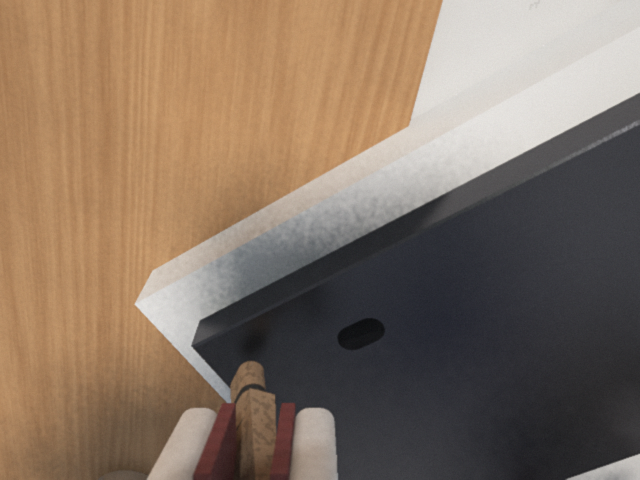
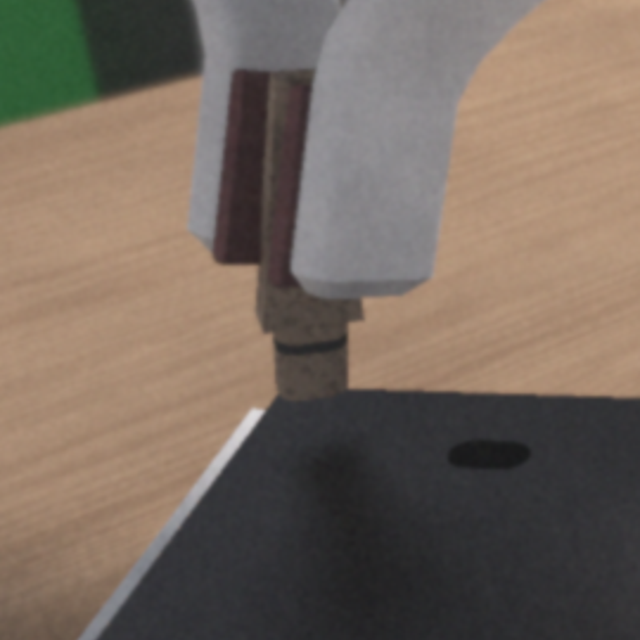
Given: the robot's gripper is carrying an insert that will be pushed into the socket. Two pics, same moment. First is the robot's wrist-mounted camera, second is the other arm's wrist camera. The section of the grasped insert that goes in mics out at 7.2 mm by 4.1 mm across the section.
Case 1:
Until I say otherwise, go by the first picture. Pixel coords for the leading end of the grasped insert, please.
(246, 377)
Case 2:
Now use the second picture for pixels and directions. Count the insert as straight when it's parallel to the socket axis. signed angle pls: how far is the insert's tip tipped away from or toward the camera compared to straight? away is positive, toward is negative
+7°
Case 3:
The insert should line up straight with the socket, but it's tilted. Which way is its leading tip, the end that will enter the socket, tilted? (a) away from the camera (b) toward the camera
a
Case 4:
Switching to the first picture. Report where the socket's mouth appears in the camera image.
(360, 334)
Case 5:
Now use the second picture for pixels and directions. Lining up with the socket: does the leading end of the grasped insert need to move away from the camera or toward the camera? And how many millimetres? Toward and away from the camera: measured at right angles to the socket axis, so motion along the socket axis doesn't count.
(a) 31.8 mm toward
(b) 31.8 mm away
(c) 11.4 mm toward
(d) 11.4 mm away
c
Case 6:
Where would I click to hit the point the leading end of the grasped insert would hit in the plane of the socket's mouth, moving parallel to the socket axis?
(319, 422)
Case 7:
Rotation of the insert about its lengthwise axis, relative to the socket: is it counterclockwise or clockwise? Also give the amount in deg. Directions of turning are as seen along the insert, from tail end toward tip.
counterclockwise, 32°
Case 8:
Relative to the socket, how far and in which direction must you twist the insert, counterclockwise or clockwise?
Twist it 32° clockwise.
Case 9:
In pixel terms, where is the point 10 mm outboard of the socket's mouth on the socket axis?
(476, 362)
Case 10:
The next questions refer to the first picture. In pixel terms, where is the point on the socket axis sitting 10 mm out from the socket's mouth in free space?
(365, 377)
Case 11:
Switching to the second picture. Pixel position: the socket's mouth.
(488, 454)
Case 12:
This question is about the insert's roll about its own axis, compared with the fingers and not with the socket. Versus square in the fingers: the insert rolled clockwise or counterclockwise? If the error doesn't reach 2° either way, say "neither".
clockwise
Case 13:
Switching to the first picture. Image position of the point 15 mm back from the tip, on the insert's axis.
(252, 451)
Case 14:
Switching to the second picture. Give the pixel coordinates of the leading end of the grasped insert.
(312, 387)
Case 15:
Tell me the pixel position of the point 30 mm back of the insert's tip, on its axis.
(302, 106)
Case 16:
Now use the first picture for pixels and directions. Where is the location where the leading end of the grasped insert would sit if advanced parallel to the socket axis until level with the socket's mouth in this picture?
(249, 360)
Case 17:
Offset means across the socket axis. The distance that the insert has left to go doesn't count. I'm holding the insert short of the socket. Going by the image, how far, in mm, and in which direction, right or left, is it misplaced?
18.1 mm, left
